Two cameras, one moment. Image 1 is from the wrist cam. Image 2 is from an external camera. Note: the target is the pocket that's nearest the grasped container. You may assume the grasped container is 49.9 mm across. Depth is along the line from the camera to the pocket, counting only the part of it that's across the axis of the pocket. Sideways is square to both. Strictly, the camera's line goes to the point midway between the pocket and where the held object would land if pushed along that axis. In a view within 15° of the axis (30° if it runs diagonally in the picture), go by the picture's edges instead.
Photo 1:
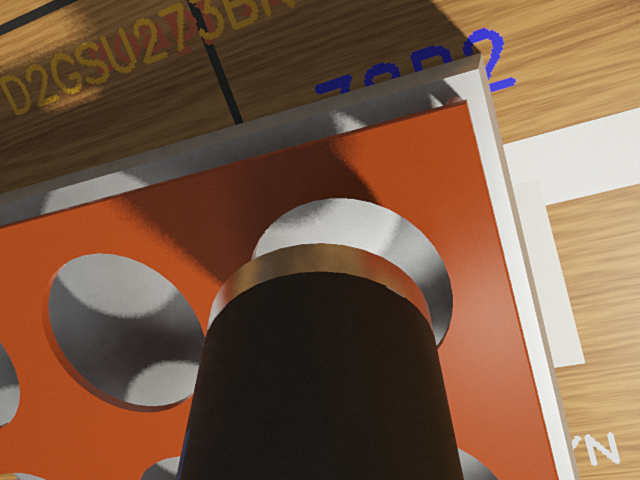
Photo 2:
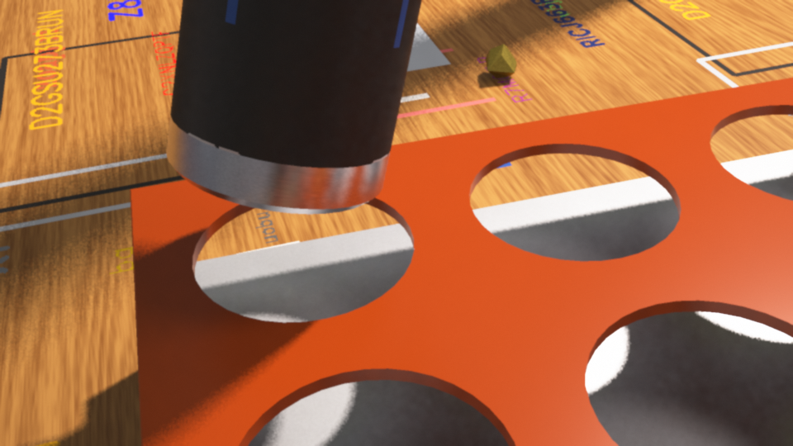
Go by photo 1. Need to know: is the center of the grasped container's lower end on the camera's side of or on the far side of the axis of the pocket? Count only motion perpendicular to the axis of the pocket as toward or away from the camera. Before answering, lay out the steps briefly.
Photo 1: leading end at x=320, y=326, pocket at x=346, y=297
Photo 2: leading end at x=275, y=173, pocket at x=304, y=247
Let g be the gap along the axis, d the offset away from photo 1's camera, and s the offset to the right in photo 1
s ≈ -2.8 mm
In photo 1 it looks 8.5 mm out along the axis: 0.51 g + 0.86 d + 0.01 s = 8.5
In photo 2 it looks 17.9 mm out along the axis: 0.8 g - 0.34 d + 0.5 s = 17.9
Solving: g = 22.6 mm, d = -3.5 mm
So: Camera's side

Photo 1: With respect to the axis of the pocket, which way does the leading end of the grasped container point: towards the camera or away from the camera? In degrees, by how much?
7 deg towards

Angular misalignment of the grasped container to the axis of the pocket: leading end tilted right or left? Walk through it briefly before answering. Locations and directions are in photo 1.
Leading end at x=320, y=326
30 mm back along its center line: x=320, y=435
If it were straight, that would be at x=279, y=406
The difference has a component of 49.2 px right
At about 5.33 px/mm, that's 49.2 / 5.33 = 9.2 mm
Its back end leans asin(9.2 / 30) = 18° that way, so its leading end points left
So: Left
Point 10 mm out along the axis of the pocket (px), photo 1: x=338, y=316
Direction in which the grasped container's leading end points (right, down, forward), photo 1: [0.00, -0.58, 0.81]
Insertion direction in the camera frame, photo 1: [0.25, -0.38, 0.89]
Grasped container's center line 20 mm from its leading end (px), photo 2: x=289, y=90
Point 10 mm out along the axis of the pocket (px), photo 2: x=300, y=214
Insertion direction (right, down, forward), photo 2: [0.03, 0.81, 0.59]
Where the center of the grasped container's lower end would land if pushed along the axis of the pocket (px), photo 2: x=286, y=250
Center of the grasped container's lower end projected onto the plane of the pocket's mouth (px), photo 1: x=341, y=282

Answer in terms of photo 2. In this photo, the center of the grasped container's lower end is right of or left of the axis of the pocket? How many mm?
4.4 mm left
